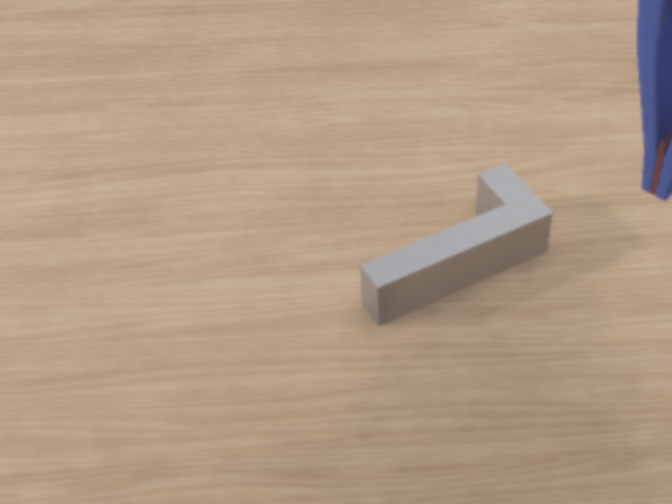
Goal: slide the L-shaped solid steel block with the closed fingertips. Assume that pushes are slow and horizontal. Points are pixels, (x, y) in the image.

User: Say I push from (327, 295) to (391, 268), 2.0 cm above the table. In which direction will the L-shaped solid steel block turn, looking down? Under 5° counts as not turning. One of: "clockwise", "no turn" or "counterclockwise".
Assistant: no turn
